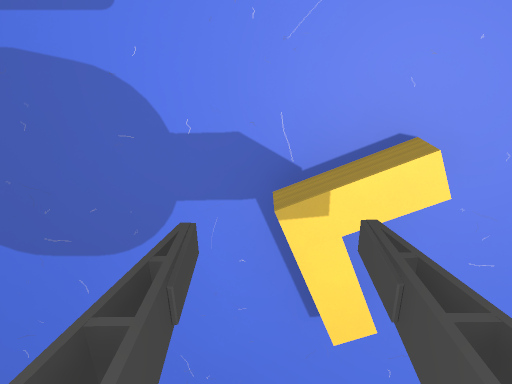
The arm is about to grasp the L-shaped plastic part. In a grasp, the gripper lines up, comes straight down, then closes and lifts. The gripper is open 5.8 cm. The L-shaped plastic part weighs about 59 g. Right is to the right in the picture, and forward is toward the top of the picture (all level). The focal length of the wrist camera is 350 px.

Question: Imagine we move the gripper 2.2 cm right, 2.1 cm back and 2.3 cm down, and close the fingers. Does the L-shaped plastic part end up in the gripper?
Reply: No.

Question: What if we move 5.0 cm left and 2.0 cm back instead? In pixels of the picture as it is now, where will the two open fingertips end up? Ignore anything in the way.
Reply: (72, 283) and (222, 281)

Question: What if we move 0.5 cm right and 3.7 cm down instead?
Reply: (222, 197) and (349, 194)

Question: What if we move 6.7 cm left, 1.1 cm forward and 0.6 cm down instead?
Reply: (15, 203) and (173, 200)

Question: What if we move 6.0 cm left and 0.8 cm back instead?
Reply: (39, 256) and (194, 254)
